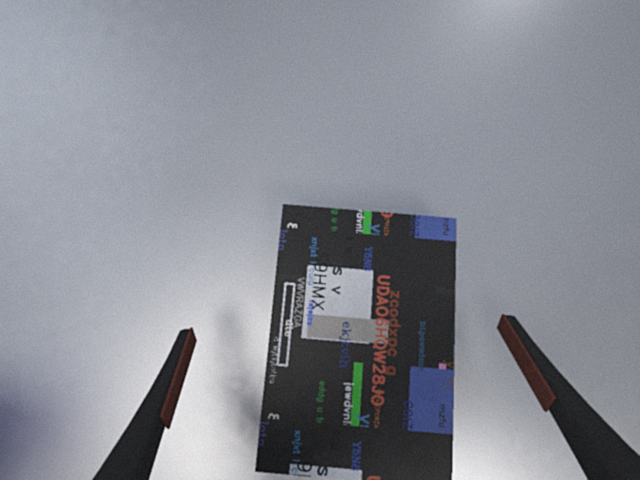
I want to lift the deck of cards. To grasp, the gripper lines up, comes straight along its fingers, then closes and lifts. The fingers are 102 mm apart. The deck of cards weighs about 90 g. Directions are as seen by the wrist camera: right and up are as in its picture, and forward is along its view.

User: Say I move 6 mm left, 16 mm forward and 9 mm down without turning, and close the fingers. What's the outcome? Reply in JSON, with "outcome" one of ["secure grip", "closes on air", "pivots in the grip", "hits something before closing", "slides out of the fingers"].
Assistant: {"outcome": "secure grip"}

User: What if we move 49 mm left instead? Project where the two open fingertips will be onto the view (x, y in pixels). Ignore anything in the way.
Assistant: [48, 333] and [353, 320]
